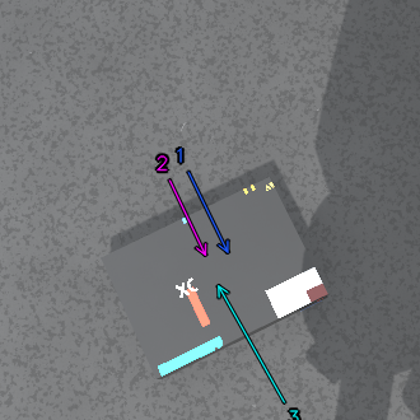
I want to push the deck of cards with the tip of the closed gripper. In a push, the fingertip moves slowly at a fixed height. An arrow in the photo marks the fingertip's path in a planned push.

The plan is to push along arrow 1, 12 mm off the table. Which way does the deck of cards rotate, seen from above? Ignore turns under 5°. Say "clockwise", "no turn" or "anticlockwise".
clockwise
